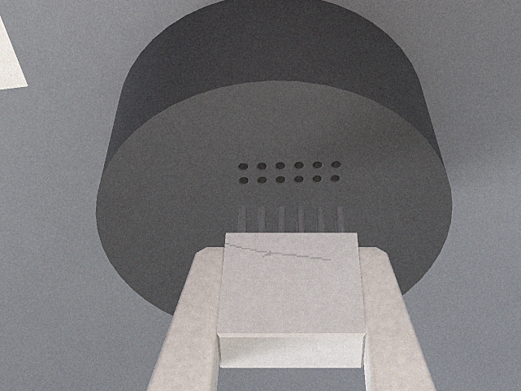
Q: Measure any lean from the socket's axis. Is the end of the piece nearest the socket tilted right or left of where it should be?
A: right
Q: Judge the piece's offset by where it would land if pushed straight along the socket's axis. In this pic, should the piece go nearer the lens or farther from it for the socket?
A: Nearer
